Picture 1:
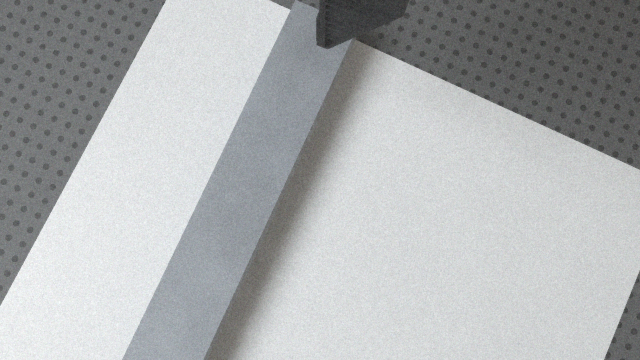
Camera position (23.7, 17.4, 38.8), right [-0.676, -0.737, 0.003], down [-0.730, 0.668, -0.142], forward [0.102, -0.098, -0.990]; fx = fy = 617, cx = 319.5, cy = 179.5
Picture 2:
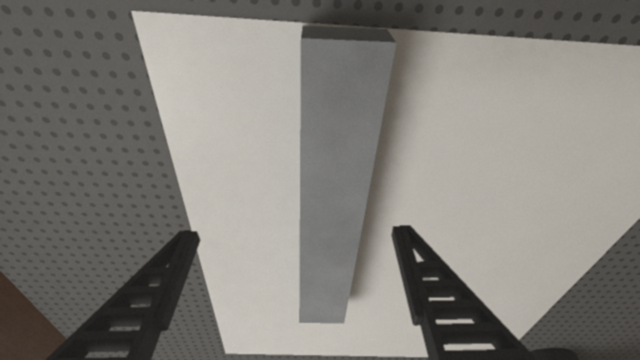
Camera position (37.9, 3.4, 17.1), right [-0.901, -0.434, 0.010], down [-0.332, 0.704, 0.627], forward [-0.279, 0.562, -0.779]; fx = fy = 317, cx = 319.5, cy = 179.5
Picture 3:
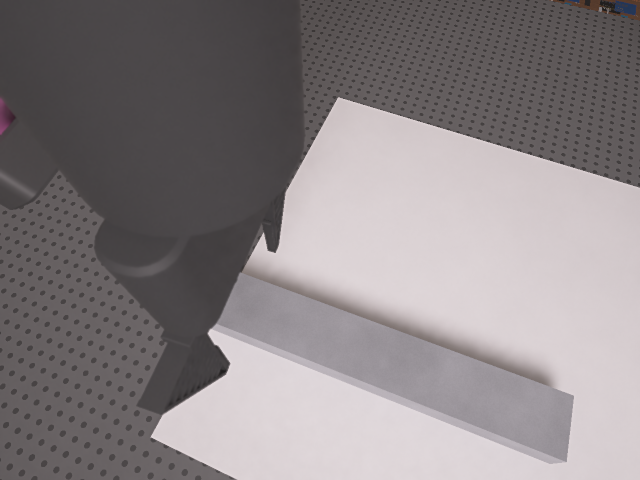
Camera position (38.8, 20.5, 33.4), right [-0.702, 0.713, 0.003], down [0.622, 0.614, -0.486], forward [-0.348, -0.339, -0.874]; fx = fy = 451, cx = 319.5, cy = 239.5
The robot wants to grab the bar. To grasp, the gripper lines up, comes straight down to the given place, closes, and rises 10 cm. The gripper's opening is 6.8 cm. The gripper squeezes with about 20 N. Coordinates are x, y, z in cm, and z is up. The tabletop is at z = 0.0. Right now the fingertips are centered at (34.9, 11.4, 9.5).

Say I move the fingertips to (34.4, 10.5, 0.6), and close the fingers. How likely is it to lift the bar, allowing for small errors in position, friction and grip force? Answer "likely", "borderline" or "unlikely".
borderline

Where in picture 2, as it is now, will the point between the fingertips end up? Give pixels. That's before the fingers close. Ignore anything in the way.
(317, 105)
